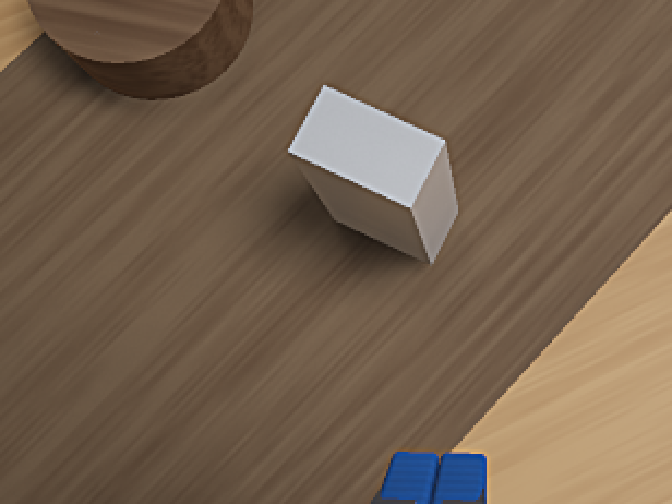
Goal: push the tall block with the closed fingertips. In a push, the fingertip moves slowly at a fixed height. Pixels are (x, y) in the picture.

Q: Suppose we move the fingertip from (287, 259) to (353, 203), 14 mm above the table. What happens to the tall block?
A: It slides, and turns clockwise by about 25° (seen from above).
